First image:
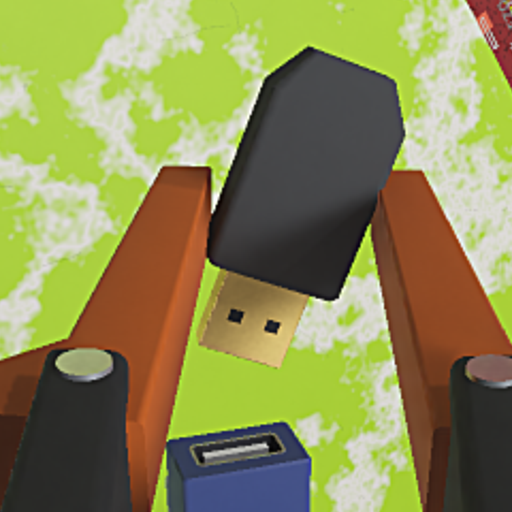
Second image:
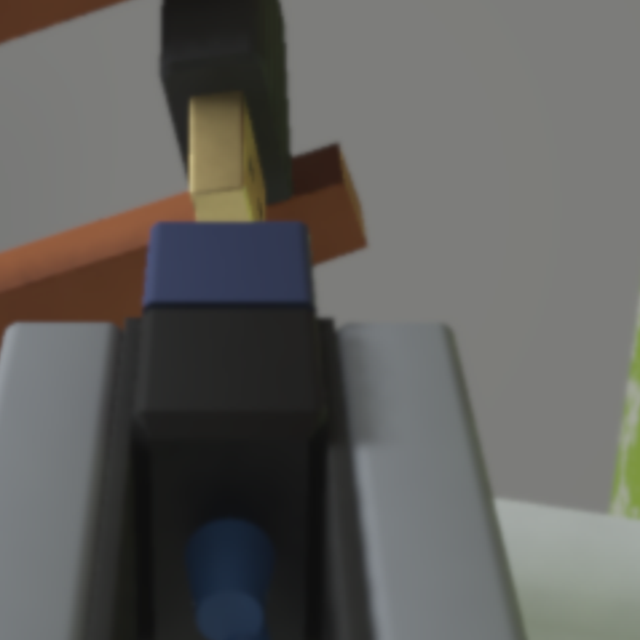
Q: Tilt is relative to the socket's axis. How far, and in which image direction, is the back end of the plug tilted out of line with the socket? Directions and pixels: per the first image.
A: 20.6° to the right

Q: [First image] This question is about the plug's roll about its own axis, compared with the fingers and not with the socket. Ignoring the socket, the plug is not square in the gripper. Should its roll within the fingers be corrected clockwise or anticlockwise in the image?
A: Clockwise

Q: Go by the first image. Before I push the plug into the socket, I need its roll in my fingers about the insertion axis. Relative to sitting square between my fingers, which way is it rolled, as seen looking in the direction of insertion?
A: Counterclockwise

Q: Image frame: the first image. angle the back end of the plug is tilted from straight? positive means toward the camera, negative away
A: -5.7°

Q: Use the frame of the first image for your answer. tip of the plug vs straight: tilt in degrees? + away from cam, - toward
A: -5.7°

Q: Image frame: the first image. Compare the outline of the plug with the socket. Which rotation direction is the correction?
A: Counterclockwise
